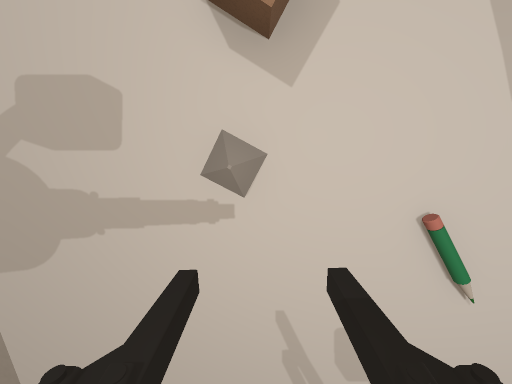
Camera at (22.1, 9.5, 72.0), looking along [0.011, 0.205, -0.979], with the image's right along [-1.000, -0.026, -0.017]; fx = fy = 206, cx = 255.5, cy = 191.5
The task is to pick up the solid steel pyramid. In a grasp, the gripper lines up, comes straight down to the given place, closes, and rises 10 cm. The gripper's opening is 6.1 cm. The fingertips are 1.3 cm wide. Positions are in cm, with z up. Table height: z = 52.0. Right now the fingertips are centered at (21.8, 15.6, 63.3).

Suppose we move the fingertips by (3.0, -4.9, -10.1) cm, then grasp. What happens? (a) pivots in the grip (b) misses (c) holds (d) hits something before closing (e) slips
e
